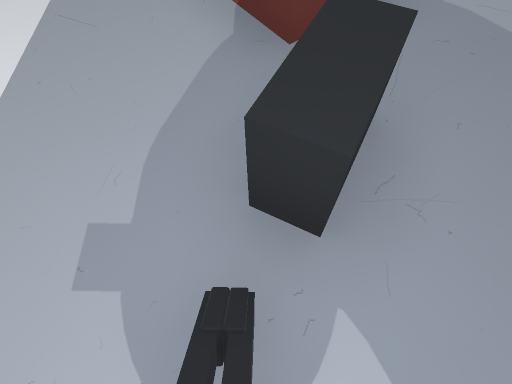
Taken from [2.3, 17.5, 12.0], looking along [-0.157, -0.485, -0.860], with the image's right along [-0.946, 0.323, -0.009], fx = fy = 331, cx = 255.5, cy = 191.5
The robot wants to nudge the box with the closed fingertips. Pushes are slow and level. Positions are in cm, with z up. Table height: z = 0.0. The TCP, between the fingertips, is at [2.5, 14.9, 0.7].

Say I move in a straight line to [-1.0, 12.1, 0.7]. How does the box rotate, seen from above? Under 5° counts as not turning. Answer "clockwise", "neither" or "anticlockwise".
neither

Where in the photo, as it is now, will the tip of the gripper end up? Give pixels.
[296, 203]

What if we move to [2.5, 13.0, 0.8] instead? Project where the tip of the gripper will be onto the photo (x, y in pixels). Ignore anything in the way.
[215, 250]
